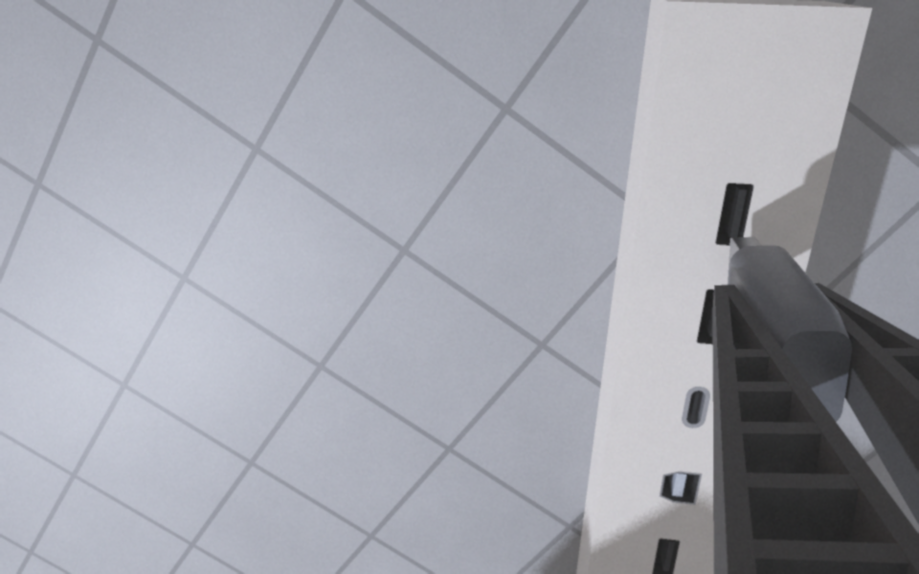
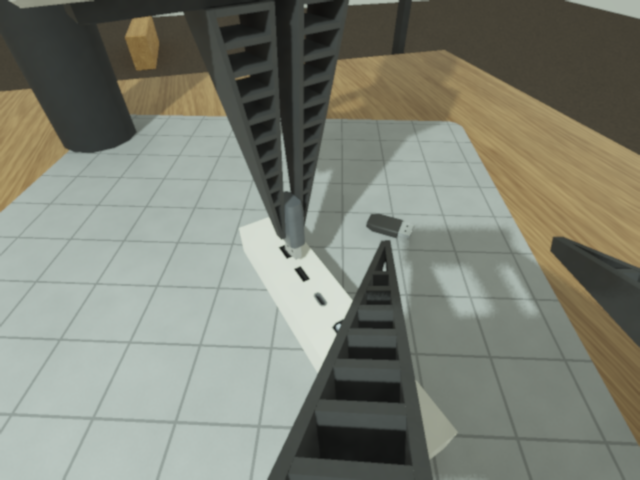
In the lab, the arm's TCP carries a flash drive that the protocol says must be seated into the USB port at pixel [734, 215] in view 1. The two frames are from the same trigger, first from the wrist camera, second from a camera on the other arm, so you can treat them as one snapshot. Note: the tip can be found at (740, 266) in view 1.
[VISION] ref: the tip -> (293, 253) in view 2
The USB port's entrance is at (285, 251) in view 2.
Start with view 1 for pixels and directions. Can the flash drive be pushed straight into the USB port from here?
No. Roll the flash drive 6 degrees clockwise, as seen from its back end. Shift the flash drive 1.4 mm left and 8.4 mm up in the image. Then guide it straight in.
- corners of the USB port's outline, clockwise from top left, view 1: (726, 182), (754, 184), (741, 246), (714, 244)
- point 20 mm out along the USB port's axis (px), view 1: (761, 254)
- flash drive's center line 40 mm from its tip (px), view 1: (807, 373)
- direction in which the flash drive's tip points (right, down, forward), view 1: [0.13, -0.39, 0.91]
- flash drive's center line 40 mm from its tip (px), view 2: (288, 202)
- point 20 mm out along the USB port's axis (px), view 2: (283, 229)
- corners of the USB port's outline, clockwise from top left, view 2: (278, 247), (285, 244), (293, 256), (286, 259)
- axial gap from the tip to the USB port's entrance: 5.2 mm
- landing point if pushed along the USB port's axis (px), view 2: (293, 258)
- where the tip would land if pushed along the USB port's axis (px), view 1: (734, 256)
